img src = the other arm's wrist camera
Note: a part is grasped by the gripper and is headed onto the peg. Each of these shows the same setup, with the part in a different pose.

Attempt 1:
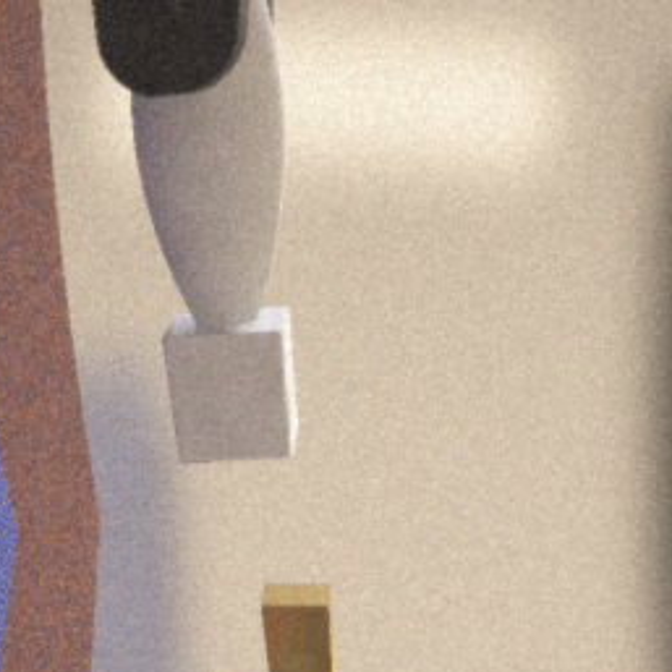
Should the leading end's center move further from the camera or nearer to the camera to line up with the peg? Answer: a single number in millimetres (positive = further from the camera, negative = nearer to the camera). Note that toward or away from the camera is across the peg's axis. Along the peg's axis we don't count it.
-1.2
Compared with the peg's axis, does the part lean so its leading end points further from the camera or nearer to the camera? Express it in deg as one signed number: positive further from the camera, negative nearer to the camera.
-4
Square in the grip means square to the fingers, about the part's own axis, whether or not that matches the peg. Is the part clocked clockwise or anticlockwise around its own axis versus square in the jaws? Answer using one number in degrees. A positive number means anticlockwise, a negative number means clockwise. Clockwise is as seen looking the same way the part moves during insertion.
+6
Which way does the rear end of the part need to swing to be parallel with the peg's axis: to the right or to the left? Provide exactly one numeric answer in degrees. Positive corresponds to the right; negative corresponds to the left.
+1

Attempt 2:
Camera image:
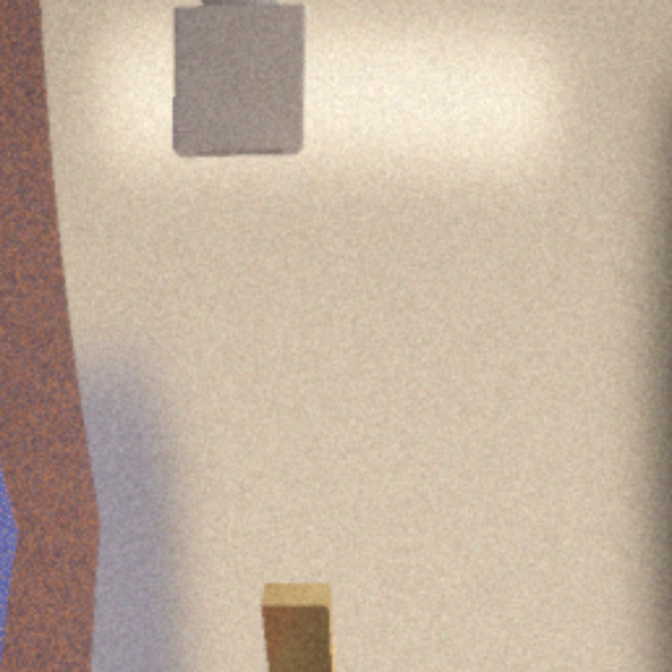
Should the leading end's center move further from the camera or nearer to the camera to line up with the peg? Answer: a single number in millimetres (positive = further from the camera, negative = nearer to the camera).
-2.9
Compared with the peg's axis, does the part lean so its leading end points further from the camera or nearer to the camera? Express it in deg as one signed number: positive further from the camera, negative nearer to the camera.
-15
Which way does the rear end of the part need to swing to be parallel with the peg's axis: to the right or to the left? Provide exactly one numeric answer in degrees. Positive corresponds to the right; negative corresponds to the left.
-3

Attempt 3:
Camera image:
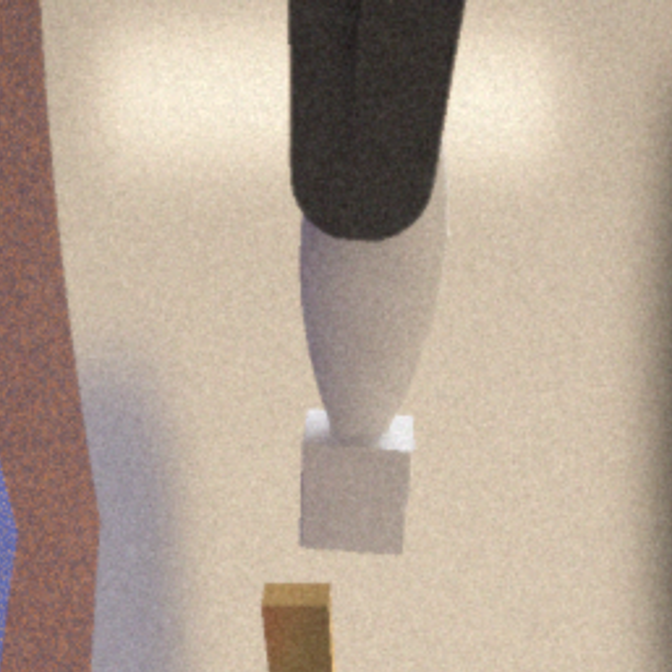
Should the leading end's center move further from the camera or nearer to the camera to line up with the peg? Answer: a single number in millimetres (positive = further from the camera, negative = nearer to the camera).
-4.7
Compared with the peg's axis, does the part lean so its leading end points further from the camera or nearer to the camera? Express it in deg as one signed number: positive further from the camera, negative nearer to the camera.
+1
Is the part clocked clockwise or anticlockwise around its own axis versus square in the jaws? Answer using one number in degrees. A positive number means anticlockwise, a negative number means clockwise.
0
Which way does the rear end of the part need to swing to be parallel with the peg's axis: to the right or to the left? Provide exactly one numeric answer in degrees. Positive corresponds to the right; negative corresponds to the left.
-5

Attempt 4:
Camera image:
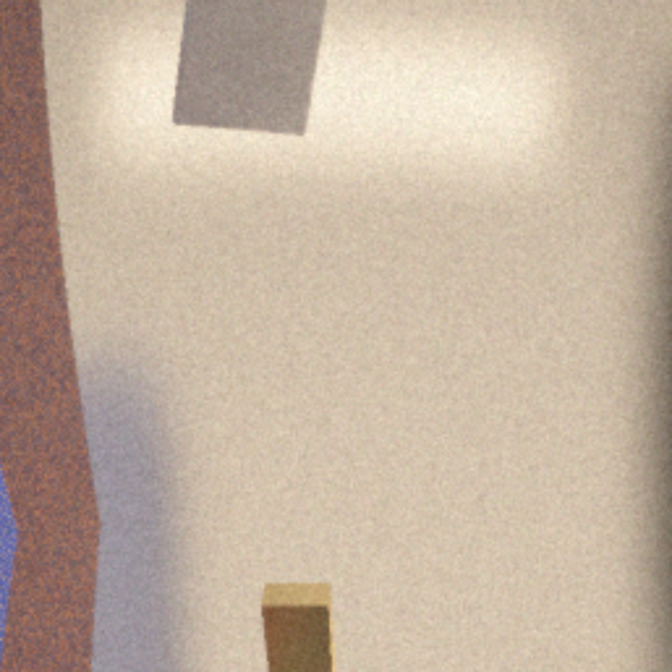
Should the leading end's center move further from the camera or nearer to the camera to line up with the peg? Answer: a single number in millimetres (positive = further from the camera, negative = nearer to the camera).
-0.6
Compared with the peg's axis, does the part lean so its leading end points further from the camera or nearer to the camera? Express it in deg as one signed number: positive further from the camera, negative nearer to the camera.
-2
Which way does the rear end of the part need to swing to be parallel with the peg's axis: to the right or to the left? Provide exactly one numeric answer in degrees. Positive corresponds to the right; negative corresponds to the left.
-10

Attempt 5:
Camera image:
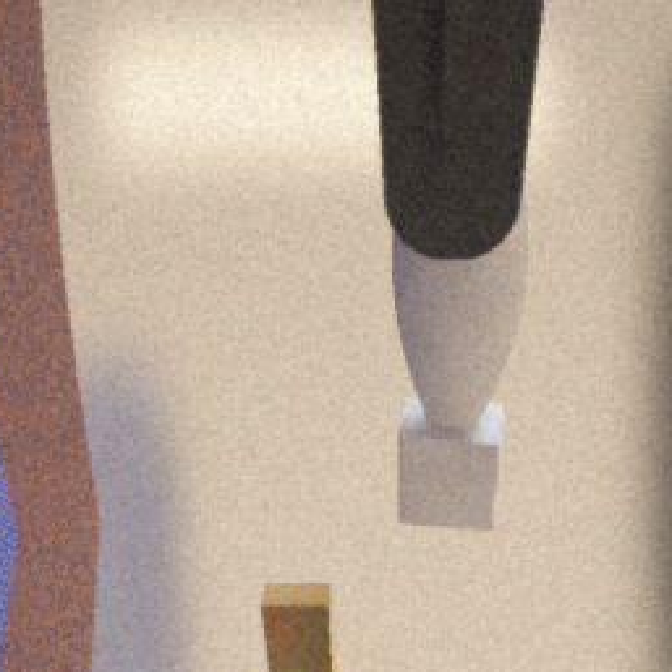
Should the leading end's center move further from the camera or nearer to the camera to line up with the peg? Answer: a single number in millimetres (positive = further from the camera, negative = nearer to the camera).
-17.1
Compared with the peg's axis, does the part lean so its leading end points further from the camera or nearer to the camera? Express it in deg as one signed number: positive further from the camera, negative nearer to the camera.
+8
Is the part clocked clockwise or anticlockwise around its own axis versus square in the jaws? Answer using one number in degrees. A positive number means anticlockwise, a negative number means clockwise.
-7
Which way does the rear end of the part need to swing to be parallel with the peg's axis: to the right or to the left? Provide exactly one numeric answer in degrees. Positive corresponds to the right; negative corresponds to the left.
0

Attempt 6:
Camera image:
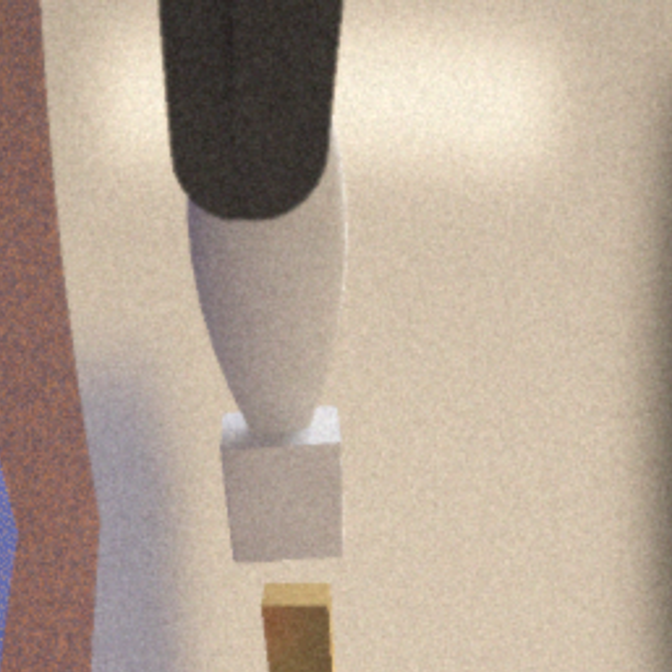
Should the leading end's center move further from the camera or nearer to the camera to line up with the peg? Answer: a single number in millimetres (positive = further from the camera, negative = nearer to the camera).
+3.7
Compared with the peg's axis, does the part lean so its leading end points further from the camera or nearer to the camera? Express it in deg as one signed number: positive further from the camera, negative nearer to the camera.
0
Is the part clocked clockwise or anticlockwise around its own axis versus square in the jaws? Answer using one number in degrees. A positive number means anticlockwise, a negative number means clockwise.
-1
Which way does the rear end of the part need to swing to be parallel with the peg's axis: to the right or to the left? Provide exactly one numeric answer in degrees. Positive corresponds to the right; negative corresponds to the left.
0

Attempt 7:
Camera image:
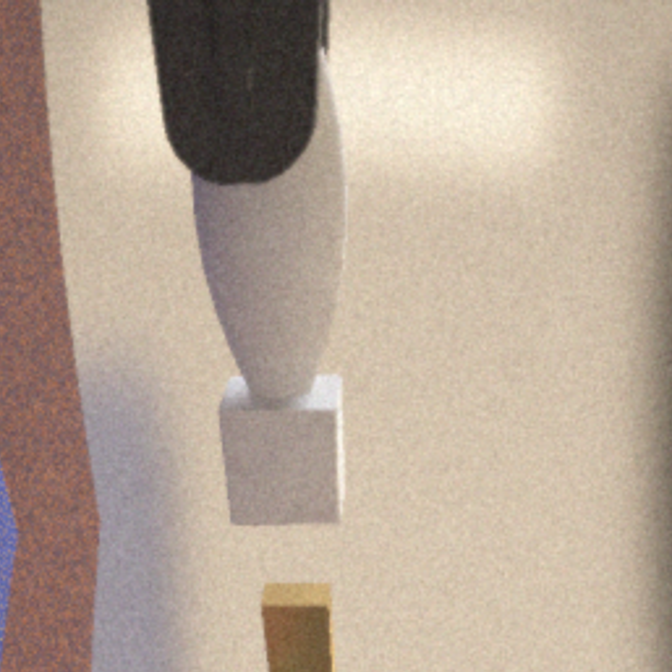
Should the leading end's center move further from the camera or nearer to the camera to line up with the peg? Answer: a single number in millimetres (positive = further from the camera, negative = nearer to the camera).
0.0
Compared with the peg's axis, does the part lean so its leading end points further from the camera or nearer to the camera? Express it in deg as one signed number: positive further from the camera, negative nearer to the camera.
0
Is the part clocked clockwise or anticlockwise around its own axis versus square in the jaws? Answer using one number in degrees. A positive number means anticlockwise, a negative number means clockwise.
0
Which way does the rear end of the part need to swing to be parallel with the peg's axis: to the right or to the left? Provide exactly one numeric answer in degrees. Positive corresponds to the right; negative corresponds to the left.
0

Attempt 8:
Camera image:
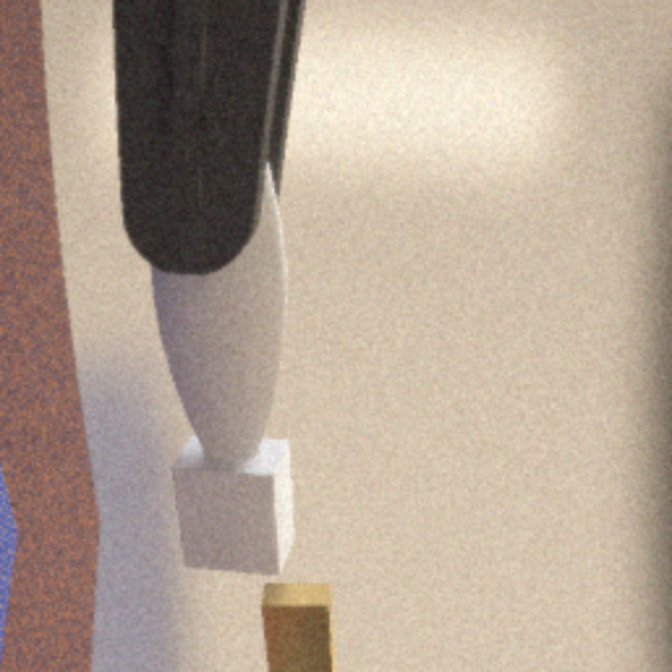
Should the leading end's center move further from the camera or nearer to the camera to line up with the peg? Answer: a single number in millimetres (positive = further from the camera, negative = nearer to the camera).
-8.1
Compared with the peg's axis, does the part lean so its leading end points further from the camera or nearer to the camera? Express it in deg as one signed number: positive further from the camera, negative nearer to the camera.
0
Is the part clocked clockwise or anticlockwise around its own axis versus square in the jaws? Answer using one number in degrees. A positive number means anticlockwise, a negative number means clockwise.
-4
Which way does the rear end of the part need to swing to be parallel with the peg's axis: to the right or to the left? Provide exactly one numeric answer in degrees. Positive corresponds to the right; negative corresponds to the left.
-1
